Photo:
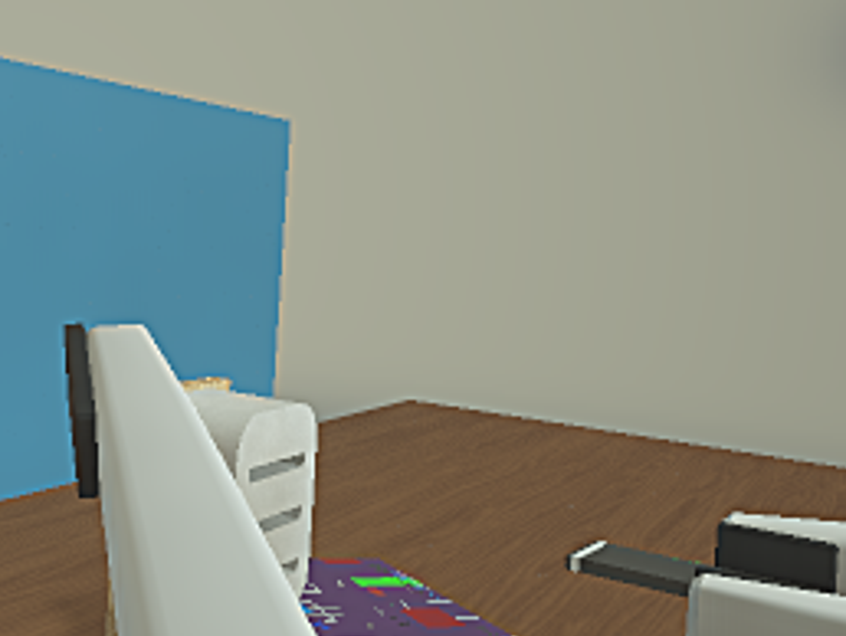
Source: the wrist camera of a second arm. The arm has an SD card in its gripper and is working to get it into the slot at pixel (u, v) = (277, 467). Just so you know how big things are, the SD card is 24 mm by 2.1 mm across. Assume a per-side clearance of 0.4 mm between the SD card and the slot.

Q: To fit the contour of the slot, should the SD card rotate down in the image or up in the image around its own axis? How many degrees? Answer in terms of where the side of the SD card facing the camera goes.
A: 5 degrees down
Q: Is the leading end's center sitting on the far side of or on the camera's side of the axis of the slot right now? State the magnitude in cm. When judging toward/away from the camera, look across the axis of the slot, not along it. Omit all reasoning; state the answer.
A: 1.10 cm to the camera's side
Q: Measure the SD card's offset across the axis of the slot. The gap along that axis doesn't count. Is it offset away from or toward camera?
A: Toward
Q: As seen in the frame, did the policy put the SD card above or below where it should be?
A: Below
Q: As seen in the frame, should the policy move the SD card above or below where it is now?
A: Above
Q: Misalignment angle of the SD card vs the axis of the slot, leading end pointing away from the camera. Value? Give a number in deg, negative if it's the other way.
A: -2
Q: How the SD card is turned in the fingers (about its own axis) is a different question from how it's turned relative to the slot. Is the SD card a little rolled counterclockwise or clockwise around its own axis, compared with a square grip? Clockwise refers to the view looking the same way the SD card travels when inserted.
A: Clockwise
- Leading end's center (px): [580, 553]
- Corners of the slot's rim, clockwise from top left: [249, 468], [304, 452], [303, 466], [248, 483]
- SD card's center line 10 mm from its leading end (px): [650, 569]
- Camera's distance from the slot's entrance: 24.9 cm
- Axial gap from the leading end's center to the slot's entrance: 5.84 cm
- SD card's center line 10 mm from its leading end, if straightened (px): [650, 569]
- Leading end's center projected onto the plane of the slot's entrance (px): [250, 481]
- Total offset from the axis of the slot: 1.16 cm
